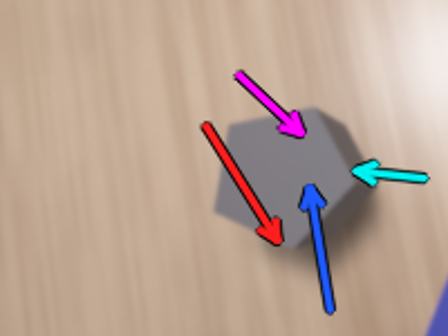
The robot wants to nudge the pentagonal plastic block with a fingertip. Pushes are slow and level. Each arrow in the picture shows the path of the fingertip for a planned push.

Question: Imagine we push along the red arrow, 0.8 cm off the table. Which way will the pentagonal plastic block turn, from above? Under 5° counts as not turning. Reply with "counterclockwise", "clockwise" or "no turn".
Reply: counterclockwise
